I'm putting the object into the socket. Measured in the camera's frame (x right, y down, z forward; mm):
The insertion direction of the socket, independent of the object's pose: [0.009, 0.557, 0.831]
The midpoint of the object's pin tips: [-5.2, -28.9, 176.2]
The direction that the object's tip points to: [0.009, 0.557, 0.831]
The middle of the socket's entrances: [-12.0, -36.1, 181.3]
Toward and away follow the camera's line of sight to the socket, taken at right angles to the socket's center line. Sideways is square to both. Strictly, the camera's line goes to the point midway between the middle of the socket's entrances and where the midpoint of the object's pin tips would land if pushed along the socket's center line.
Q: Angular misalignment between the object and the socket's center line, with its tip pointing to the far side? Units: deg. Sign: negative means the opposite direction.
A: 0

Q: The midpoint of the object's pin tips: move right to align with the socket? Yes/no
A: No

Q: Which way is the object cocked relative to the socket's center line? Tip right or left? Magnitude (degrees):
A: 0°

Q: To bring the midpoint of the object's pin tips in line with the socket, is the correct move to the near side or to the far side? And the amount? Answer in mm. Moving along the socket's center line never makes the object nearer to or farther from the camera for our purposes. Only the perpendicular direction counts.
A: Far side, 9.3 mm
